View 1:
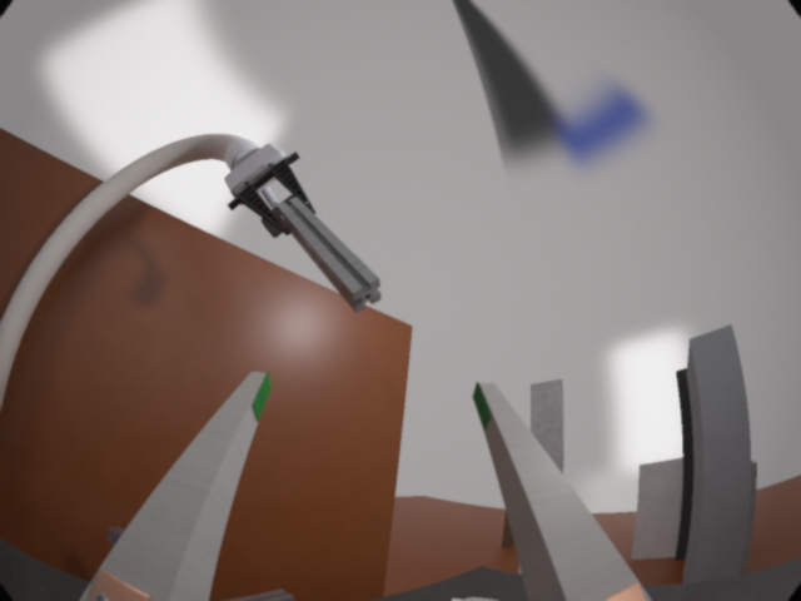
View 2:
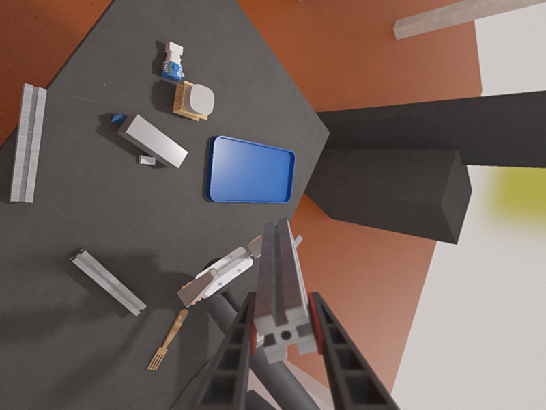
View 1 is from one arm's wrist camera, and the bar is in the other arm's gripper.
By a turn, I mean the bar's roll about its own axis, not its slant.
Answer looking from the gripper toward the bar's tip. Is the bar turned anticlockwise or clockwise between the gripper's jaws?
Anticlockwise
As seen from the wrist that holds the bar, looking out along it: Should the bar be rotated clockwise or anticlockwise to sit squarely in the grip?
Clockwise
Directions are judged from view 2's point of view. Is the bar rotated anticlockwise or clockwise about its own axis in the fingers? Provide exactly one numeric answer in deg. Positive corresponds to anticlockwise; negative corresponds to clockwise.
17.7
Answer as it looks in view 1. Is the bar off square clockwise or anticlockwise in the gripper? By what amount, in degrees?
Clockwise, 17.7 deg
